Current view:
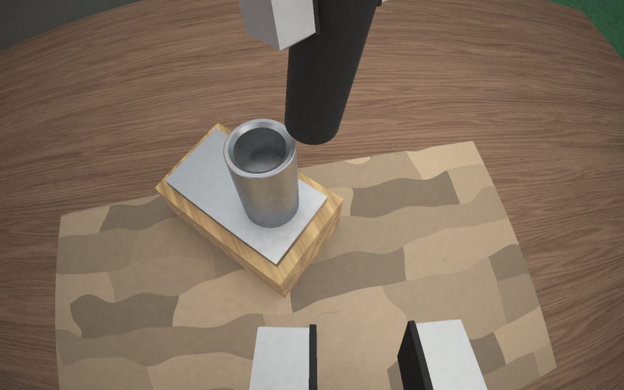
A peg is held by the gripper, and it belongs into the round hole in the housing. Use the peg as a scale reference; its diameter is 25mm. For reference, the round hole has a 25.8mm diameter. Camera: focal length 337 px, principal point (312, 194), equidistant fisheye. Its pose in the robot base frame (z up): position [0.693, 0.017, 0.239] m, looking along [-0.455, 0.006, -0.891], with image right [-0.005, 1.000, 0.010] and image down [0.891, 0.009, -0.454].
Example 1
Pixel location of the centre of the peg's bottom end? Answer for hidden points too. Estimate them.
(311, 123)
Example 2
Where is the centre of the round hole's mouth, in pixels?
(259, 146)
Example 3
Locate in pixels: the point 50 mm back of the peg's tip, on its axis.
(326, 43)
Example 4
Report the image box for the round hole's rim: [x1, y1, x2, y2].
[232, 125, 286, 169]
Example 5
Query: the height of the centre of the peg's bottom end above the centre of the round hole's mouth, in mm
7.6 mm
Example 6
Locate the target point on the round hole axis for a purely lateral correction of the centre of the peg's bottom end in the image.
(257, 136)
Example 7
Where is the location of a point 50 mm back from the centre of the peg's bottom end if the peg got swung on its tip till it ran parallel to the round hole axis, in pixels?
(312, 34)
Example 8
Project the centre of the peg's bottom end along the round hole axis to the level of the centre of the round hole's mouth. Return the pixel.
(311, 133)
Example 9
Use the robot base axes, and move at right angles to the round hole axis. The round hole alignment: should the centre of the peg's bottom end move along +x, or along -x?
+x
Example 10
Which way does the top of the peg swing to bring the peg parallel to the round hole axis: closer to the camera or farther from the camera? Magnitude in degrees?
farther, 6°
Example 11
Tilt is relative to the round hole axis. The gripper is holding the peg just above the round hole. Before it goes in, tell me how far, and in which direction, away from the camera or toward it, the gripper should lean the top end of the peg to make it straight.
6 degrees, away from the camera
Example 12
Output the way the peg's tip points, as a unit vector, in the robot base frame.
[-0.09, -0.09, -0.99]
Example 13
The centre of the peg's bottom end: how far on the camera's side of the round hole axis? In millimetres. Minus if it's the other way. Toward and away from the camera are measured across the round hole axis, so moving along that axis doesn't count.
-4.3
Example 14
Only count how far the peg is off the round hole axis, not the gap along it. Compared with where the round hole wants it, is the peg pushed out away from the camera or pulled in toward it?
Pushed out
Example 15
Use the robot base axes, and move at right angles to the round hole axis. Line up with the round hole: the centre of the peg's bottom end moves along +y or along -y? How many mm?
-y, 24.4 mm
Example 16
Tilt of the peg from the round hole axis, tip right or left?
left
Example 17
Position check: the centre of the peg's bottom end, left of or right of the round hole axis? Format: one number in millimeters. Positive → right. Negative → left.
+25.1
